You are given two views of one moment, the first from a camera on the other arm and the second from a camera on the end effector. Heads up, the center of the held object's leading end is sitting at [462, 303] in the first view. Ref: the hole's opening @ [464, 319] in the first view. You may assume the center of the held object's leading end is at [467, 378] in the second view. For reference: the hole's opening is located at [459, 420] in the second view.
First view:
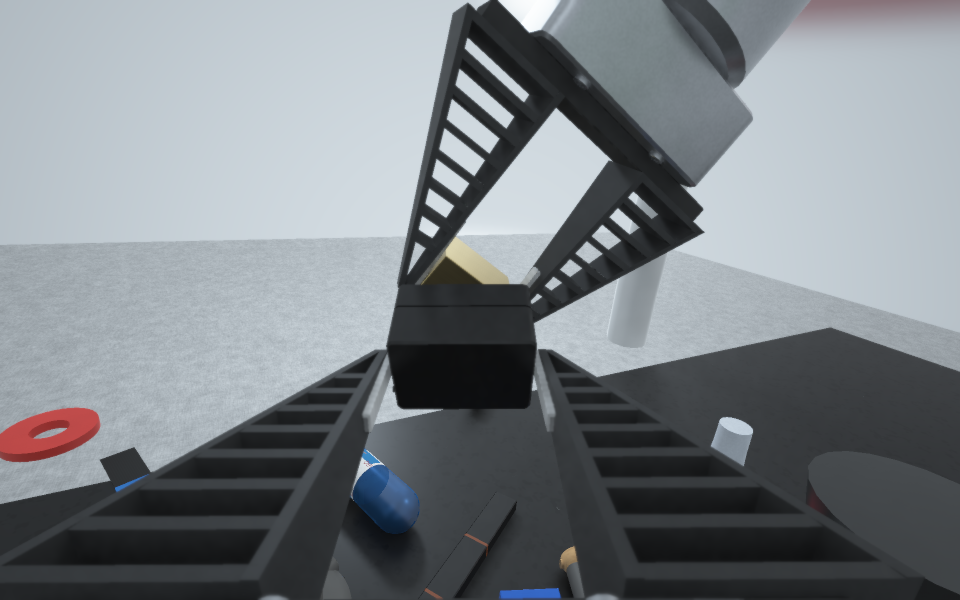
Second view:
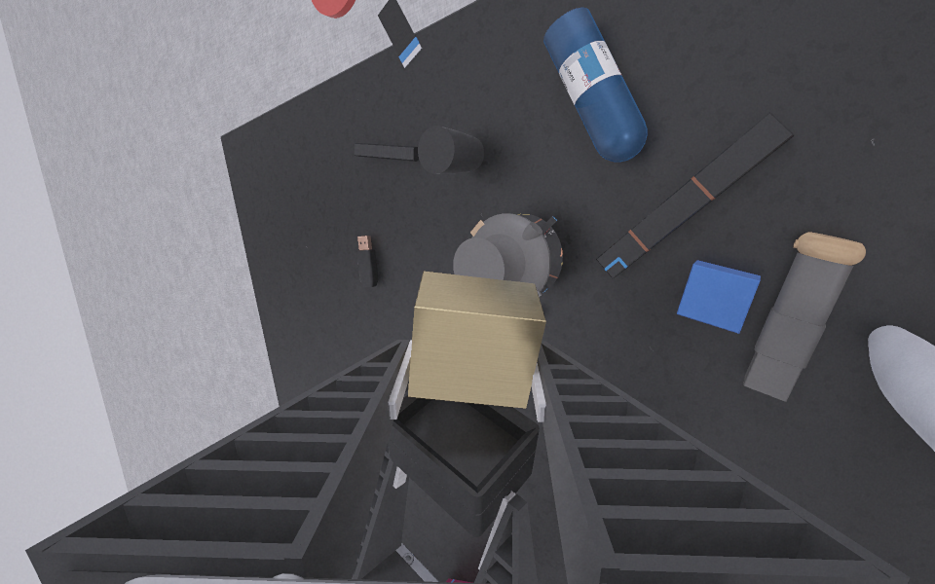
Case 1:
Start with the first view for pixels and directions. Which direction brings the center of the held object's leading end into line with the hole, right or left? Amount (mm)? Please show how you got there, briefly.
Leading end at [462, 303], hole at [464, 319]
Gap along the axis ≈ 13.5 mm
Pushed straight in, it lands at [461, 330]
Its miss has a component of 2.4 px left
Scale that way ≈ 3.14 px/mm
Offset = 2.4 / 3.14 = 0.8 mm
Answer: 0.8 mm right
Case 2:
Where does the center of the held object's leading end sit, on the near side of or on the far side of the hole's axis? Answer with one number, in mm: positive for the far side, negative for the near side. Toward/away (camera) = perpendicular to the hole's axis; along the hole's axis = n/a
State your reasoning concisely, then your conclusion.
The first view: leading end at [462, 303], hole at [464, 319]
The second view: leading end at [467, 378], hole at [459, 420]
Let g be the gap along the axis, d the offset away from the first view's camera, and s the offset to the right in the first view
s ≈ -0.8 mm
In the first view it looks 5.6 mm out along the axis: 0.68 g - 0.74 d = 5.6
In the second view it looks 11.2 mm out along the axis: 0.58 g + 0.62 d - 0.53 s = 11.2
Solving: g = 13.5 mm, d = 4.8 mm
Answer: +4.8
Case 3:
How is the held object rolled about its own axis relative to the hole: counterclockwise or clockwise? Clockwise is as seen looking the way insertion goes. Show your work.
Across its leading end, its midline runs from [426, 277] to [496, 327]
Matched to the hole, that would run from [417, 304] to [507, 302]
So it's rolled about 40° counterclockwise
Answer: counterclockwise
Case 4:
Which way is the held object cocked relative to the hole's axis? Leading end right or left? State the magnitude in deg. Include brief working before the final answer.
Leading end at [462, 303]
20 mm back along its center line: [462, 279]
If it were straight, that would be at [464, 269]
The difference has a component of 1.7 px left
At about 2.62 px/mm, that's 1.7 / 2.62 = 0.6 mm
Its back end leans asin(0.6 / 20) = 2° that way, so its leading end points right
Answer: 2 degrees right
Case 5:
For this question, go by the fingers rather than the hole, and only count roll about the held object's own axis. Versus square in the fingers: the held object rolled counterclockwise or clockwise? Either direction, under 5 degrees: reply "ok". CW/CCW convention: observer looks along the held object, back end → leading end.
ok
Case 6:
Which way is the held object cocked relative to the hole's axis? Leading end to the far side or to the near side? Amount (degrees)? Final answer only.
13 degrees to the near side
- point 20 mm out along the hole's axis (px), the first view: [465, 281]
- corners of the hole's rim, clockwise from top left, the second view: [394, 413], [445, 371], [526, 428], [476, 482]
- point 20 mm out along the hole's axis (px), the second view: [458, 374]
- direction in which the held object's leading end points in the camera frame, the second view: [-0.12, 0.89, 0.45]
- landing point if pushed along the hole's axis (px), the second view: [467, 408]
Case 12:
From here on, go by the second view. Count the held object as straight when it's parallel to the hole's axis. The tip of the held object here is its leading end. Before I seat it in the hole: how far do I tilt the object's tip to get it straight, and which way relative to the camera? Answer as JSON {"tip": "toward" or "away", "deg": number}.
{"tip": "away", "deg": 11}
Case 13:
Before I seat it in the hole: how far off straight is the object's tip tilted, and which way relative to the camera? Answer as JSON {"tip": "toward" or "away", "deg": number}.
{"tip": "toward", "deg": 11}
